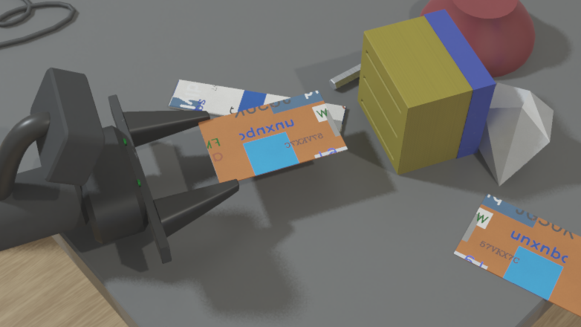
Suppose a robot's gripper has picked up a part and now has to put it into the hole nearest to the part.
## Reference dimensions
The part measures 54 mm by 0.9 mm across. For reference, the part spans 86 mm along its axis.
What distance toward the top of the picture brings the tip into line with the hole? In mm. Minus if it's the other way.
0.4
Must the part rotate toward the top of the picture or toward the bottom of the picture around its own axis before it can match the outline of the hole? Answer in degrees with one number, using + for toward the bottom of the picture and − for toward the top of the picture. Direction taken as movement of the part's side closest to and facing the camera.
0
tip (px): (332, 119)
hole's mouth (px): (379, 105)
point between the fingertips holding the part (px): (223, 149)
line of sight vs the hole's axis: 72°
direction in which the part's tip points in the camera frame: [0.94, -0.26, 0.21]
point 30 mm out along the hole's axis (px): (338, 116)
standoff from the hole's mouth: 34.2 mm
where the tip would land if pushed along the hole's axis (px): (379, 106)
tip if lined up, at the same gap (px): (332, 118)
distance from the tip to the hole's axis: 0.6 mm
